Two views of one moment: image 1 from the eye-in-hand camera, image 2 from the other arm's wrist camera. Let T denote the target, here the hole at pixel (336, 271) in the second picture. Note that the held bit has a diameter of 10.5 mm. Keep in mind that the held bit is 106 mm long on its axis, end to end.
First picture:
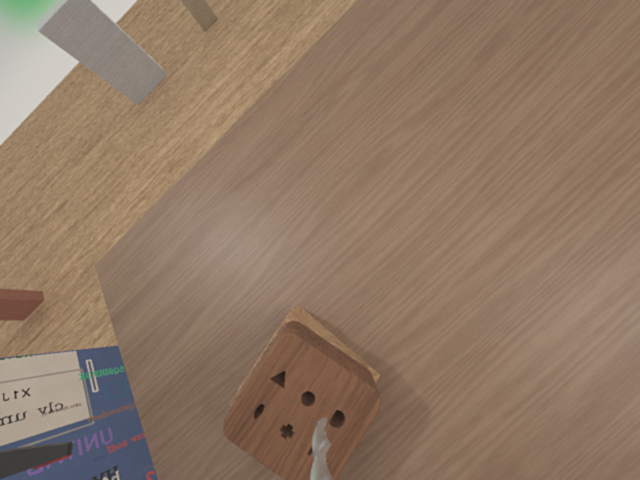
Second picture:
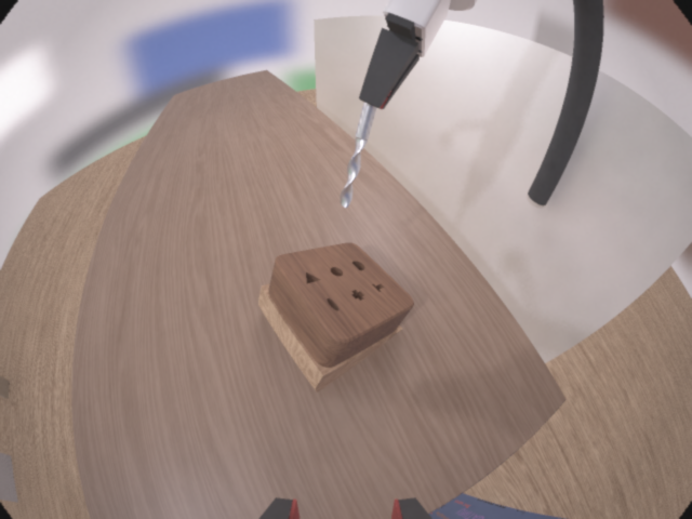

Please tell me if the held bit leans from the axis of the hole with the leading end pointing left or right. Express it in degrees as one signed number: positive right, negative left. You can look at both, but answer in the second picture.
6
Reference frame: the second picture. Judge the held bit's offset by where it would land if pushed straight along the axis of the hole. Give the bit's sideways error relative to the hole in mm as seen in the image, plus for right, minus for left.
-16.1 mm
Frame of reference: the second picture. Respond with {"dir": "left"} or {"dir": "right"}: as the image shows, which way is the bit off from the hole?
{"dir": "left"}
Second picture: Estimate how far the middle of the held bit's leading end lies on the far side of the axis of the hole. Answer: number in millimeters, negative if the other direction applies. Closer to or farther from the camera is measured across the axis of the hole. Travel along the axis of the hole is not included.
13.0
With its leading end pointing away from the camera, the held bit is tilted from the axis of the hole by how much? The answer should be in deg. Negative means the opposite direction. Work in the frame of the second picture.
-1
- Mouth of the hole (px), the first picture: [308, 398]
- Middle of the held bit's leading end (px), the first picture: [321, 423]
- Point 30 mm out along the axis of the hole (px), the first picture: [305, 422]
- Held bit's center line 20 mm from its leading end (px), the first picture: [321, 443]
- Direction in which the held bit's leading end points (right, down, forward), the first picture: [-0.01, 0.19, 0.98]
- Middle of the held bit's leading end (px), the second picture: [343, 205]
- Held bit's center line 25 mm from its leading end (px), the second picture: [351, 177]
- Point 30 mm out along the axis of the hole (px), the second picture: [347, 245]
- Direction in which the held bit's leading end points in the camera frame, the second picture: [-0.23, 0.80, 0.55]
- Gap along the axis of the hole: 58.4 mm
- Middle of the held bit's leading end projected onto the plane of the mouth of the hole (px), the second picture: [323, 257]
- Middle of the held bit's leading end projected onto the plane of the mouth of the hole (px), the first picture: [321, 377]
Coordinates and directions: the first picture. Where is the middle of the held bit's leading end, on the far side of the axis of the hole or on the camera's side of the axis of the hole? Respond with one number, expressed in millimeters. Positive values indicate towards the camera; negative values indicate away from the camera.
17.9
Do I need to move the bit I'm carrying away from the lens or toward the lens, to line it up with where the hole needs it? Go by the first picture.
I need to move it away from the lens.
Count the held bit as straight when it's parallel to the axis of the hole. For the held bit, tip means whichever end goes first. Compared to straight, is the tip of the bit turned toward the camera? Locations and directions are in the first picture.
No
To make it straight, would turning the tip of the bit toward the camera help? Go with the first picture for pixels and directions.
Yes
